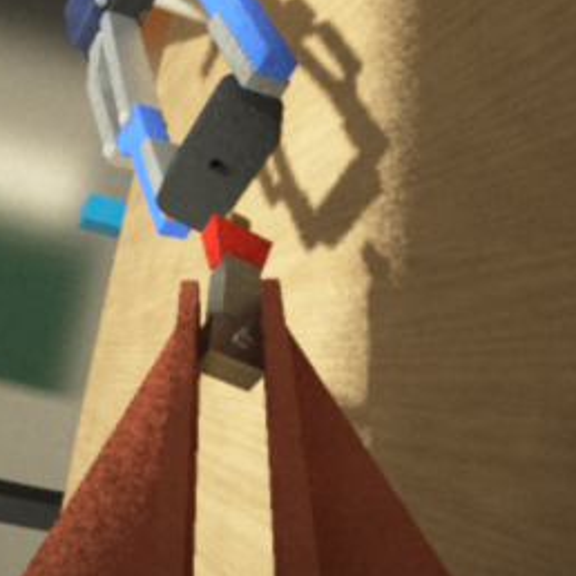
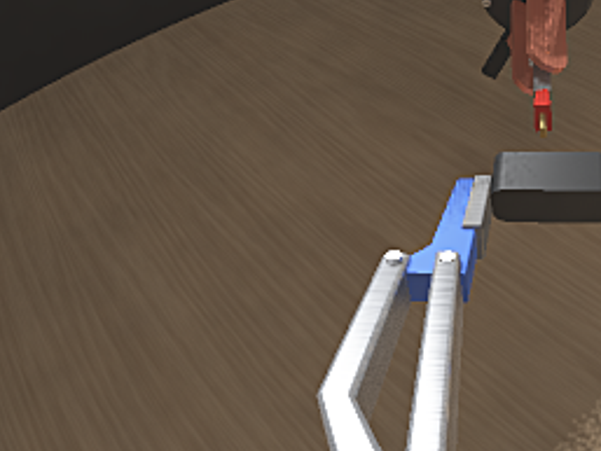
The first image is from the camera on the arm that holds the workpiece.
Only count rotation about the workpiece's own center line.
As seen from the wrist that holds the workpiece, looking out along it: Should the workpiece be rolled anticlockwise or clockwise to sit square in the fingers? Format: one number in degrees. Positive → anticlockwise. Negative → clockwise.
31

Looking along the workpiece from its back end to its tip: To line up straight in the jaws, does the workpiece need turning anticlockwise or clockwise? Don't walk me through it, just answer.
anticlockwise

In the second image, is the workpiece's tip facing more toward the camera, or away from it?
toward

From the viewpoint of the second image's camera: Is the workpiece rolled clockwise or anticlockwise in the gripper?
anticlockwise

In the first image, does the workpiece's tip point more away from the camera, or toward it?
away
